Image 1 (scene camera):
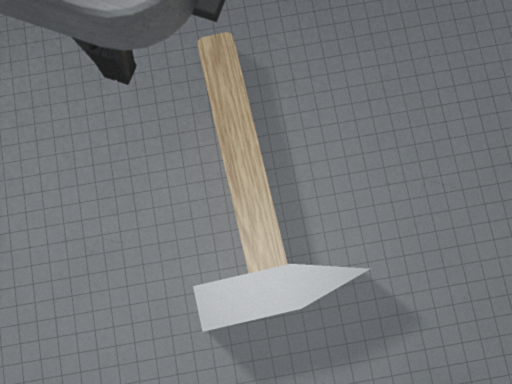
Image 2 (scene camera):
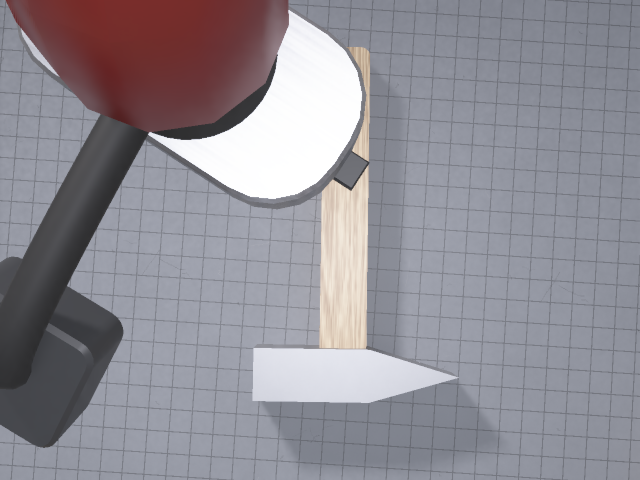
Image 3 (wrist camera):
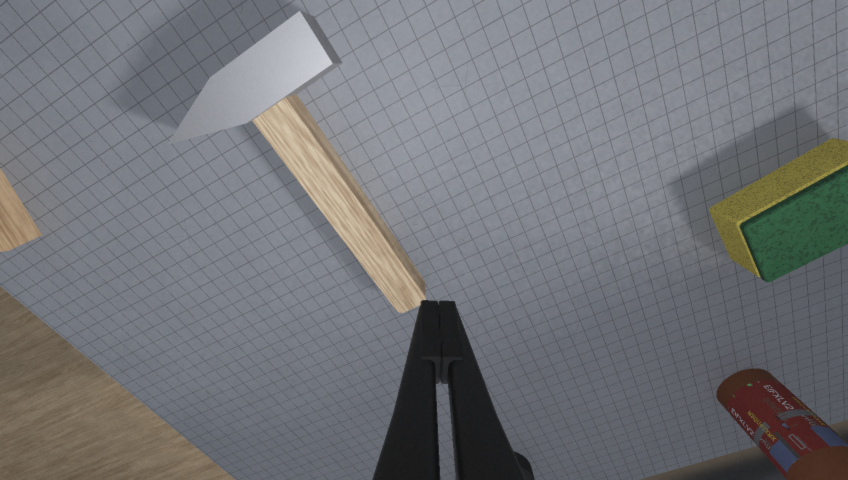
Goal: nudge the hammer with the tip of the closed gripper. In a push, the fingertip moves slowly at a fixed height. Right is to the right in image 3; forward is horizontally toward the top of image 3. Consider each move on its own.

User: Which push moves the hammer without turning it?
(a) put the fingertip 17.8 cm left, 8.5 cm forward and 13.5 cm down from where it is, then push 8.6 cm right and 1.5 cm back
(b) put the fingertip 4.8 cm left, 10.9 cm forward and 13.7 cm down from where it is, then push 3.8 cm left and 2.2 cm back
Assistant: (b)

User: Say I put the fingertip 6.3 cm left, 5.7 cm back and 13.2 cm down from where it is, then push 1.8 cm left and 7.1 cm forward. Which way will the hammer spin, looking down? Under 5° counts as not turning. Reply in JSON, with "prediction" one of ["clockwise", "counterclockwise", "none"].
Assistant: {"prediction": "counterclockwise"}

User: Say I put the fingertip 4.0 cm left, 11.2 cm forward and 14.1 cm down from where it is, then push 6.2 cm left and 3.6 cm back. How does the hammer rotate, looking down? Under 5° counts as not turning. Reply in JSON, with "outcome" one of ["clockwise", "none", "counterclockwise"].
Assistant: {"outcome": "none"}

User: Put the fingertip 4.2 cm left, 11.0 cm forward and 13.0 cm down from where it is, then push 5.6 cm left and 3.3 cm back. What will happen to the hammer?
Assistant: It slides along with almost no turn.
